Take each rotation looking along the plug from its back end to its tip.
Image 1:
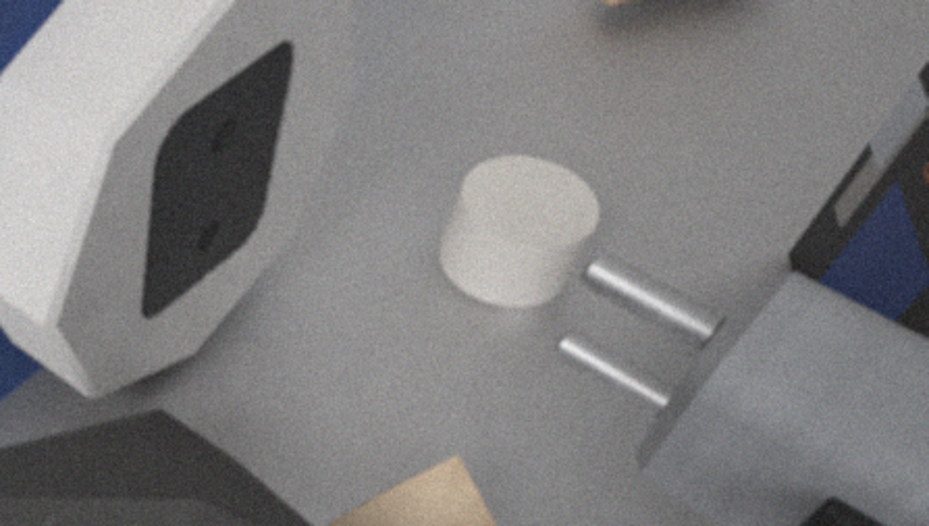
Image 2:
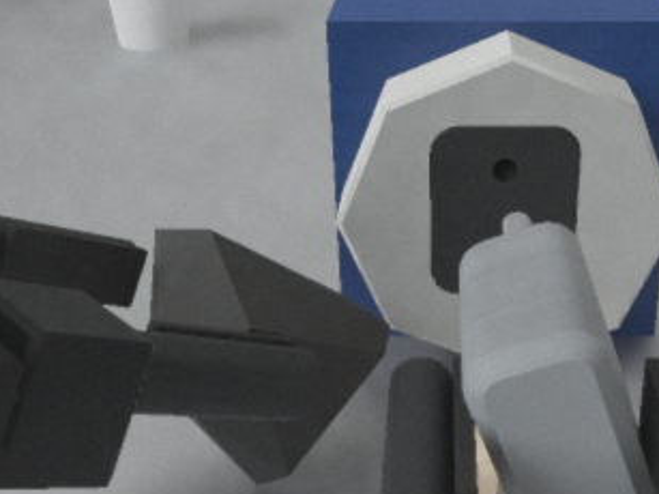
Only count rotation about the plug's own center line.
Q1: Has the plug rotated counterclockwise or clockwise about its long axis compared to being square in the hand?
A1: Counterclockwise
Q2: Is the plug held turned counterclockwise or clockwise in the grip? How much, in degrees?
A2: Counterclockwise, 19.9 deg
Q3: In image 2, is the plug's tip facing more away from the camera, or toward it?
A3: Away
